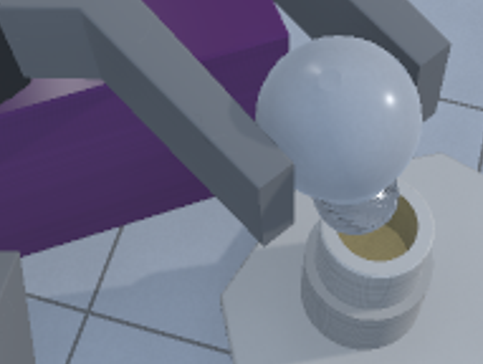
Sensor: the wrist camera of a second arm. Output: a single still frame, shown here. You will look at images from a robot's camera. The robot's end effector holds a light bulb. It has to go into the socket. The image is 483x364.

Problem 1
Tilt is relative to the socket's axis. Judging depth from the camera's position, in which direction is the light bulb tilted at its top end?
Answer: Toward the camera's position
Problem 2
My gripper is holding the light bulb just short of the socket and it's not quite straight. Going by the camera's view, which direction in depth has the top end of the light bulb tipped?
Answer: Toward the camera
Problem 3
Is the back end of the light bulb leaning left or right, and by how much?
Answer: Left, 9°
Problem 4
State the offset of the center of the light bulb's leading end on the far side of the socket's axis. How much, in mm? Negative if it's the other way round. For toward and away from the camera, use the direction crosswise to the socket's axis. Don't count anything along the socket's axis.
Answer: -4.0
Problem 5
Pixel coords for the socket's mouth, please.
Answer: (376, 223)
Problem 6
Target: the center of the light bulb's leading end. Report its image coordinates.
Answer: (356, 196)
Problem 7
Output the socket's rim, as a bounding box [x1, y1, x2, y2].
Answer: [335, 186, 418, 261]
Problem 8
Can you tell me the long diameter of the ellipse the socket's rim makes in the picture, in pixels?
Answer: 83
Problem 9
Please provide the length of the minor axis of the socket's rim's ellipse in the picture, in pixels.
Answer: 74
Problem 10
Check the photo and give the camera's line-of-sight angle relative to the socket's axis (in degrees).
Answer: 27
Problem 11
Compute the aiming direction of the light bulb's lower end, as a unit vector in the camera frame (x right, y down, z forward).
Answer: [0.17, 0.47, 0.86]
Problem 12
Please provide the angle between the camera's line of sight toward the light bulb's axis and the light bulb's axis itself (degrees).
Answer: 22
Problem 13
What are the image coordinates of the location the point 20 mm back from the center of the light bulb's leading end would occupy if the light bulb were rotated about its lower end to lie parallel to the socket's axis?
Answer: (368, 132)
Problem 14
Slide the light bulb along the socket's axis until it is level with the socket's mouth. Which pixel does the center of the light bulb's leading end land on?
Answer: (348, 237)
